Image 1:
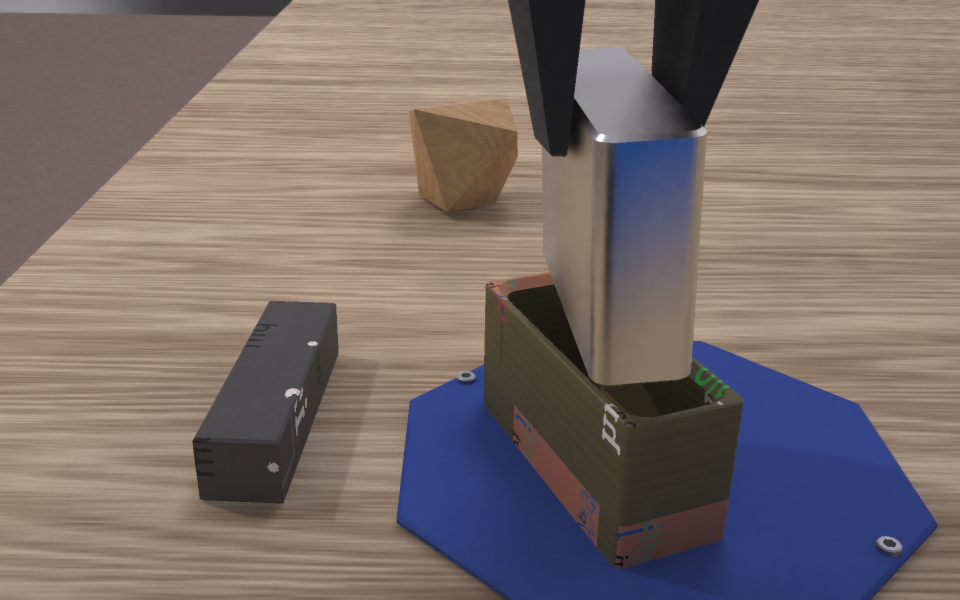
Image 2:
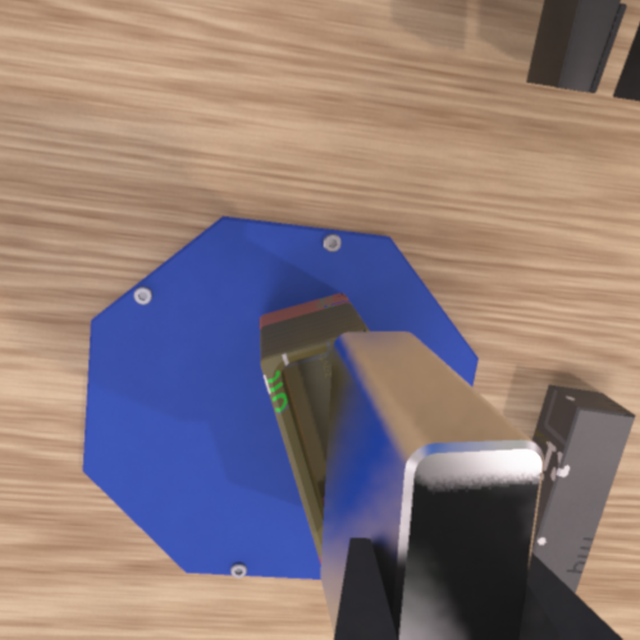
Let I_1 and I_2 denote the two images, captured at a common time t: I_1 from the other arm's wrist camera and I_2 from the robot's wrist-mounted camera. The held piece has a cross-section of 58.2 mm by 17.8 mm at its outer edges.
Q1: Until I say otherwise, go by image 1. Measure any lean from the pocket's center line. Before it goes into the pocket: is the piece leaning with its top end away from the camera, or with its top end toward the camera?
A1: toward
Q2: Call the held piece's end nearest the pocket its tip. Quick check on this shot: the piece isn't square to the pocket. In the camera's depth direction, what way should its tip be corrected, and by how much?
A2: Toward the camera, 2°
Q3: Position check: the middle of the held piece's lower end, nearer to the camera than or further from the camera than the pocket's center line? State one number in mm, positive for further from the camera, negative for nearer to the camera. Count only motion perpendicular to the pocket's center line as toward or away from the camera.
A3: -9
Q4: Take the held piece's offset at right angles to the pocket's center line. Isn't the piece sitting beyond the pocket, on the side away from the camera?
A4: No
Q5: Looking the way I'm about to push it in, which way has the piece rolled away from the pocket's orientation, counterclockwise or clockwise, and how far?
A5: Clockwise, 17°.
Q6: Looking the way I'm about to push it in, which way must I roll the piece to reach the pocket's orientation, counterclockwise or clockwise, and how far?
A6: Counterclockwise, 17°.
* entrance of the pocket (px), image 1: [601, 334]
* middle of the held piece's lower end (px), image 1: [608, 308]
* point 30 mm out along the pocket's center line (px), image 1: [611, 198]
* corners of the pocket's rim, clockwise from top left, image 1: [502, 285], [575, 273], [722, 394], [635, 414]
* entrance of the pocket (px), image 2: [350, 472]
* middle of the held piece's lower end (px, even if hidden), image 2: [367, 463]
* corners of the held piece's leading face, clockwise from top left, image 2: [336, 334], [414, 334], [394, 577], [323, 582]
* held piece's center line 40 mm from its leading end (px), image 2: [444, 625]
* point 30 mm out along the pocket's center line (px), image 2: [380, 571]
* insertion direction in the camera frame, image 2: [-0.08, -0.21, 0.97]
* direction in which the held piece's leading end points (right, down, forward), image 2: [-0.13, -0.20, 0.97]
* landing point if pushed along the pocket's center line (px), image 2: [357, 437]
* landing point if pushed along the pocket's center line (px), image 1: [604, 355]
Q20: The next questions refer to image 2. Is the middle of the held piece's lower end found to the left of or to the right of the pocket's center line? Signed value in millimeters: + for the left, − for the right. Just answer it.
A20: -4
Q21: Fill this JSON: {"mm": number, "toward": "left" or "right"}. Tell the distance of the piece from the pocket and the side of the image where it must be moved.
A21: {"mm": 4, "toward": "left"}
